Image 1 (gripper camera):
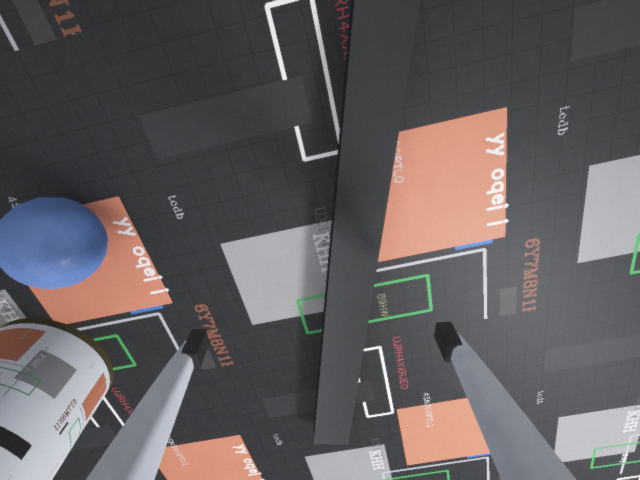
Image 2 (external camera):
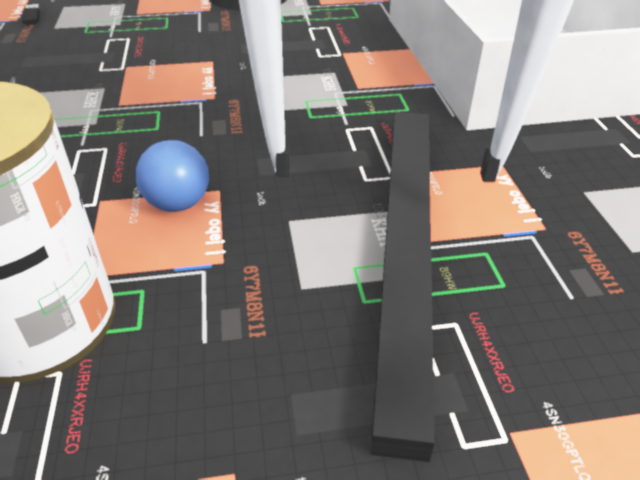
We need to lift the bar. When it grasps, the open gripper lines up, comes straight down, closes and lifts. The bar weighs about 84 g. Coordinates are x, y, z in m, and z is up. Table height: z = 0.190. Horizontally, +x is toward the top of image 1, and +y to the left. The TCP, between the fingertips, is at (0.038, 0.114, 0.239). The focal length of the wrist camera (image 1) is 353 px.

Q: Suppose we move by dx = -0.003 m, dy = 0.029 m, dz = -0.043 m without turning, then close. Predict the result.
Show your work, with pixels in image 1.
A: Open fingertips: (176, 285) and (356, 279)
Their height above the table: 0.006 m
Way in: a finger hits the bar at (359, 283).
Answer: A finger hits the bar on the way in.
